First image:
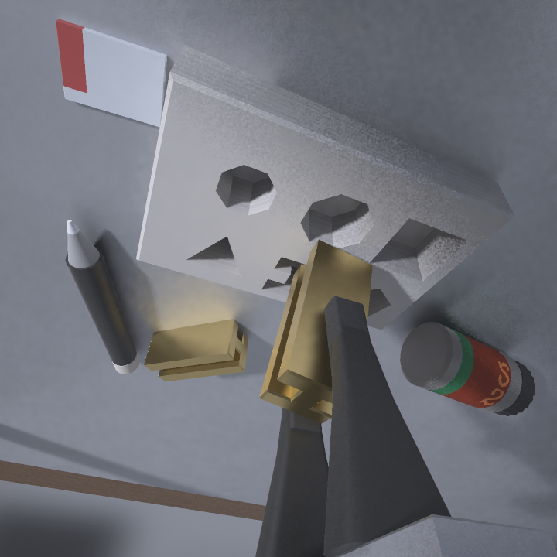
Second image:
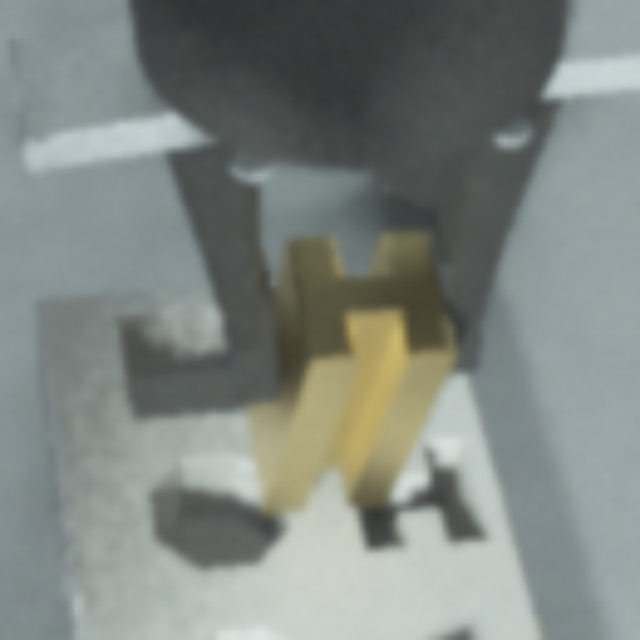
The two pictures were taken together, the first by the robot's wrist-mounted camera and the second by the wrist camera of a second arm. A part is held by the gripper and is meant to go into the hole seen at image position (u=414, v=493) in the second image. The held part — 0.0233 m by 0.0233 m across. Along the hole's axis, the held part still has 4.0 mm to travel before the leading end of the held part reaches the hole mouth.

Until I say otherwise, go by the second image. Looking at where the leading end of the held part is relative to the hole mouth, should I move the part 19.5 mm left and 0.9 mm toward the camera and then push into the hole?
No. That move goes the wrong way. Tilt the part's rear end 5° left and 9° away from the camera, pivoting on its tip. Move the part 19.5 mm right and 0.9 mm toward the camera. Then push it straight in.
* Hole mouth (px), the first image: (296, 281)
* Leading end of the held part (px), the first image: (331, 269)
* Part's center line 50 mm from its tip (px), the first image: (310, 379)
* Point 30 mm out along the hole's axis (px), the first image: (294, 341)
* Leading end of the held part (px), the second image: (315, 454)
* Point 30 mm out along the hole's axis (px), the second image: (439, 393)
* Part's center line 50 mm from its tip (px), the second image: (363, 317)
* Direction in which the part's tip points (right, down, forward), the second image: [-0.07, 0.33, 0.94]
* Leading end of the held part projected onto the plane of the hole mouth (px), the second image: (312, 467)
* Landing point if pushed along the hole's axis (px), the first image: (331, 261)
